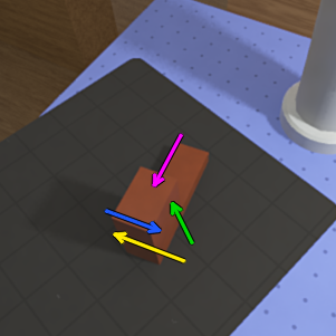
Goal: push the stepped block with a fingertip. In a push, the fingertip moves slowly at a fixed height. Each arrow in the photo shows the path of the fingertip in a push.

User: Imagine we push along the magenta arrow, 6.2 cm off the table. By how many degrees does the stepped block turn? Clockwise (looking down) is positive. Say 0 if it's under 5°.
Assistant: 0
